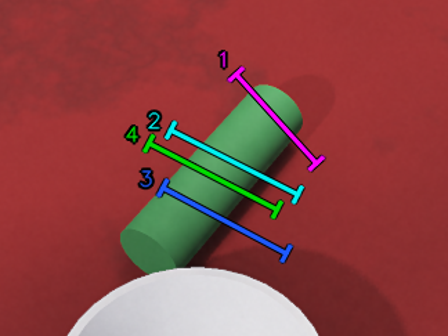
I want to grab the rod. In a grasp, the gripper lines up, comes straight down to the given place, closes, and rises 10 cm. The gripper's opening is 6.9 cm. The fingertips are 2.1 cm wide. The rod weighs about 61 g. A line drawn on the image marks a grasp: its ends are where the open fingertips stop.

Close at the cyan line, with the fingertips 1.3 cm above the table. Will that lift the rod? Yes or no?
Yes
